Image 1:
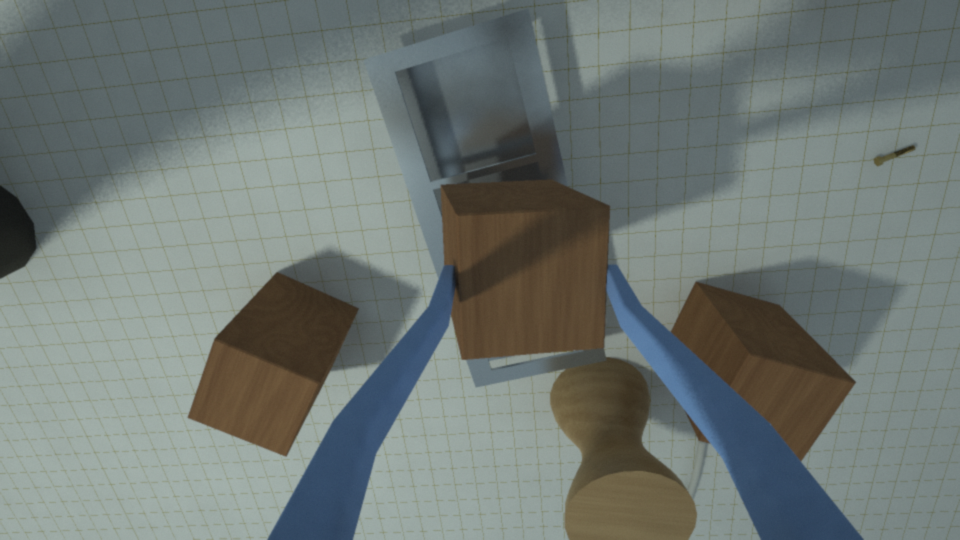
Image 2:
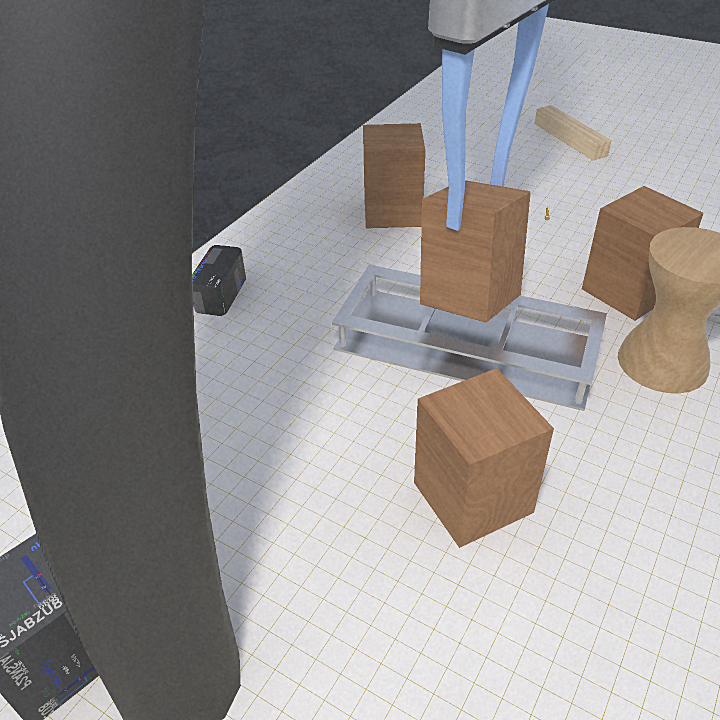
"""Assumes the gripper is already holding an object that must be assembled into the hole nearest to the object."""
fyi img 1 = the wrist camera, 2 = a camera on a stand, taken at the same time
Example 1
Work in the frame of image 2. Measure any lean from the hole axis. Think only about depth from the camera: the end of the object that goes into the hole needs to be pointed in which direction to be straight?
Away from the camera

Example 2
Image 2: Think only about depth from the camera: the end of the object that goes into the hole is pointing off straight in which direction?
Toward the camera

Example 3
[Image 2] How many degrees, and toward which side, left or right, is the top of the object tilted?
2 degrees, left

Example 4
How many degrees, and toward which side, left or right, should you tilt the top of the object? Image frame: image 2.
2 degrees, right

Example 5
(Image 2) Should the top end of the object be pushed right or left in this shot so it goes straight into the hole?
Right.

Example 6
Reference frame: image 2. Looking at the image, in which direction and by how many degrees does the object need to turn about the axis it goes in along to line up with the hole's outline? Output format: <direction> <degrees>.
counterclockwise 15

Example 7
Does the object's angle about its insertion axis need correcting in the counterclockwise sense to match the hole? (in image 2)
Yes.

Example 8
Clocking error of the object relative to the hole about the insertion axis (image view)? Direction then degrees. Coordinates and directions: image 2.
CW 15 deg
